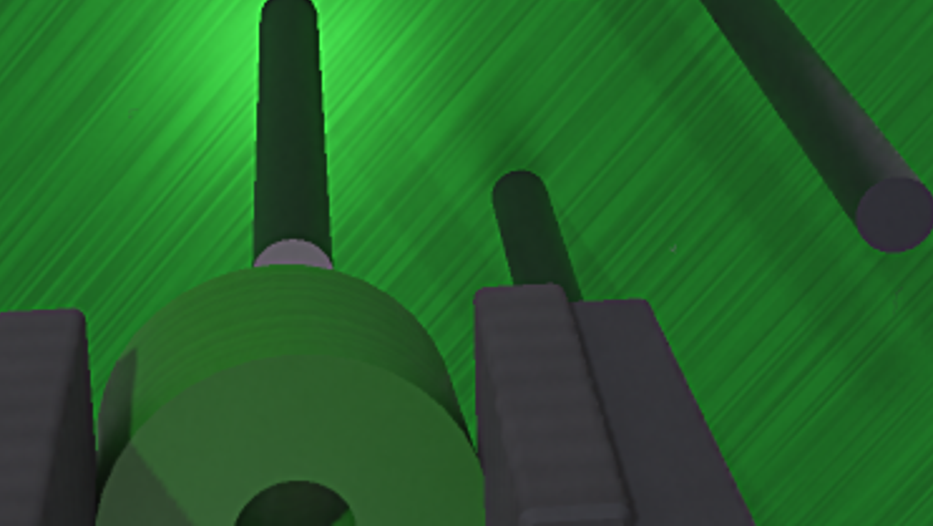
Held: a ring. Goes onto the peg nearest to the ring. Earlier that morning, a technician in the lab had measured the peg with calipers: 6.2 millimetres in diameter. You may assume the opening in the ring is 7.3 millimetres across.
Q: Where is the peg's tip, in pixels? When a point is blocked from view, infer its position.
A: (292,277)
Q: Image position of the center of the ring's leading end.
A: (277,429)
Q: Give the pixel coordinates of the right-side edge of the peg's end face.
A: (333,276)
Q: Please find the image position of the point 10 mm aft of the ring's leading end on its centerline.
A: (291,514)
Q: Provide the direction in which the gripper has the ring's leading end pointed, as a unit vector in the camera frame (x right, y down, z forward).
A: [-0.12, -0.22, 0.97]
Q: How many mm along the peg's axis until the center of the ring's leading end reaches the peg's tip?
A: 21.9 mm
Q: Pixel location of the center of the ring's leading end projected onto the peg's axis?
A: (294,428)
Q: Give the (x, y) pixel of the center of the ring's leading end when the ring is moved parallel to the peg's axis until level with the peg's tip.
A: (278,278)
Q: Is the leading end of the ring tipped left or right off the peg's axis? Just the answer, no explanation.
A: left
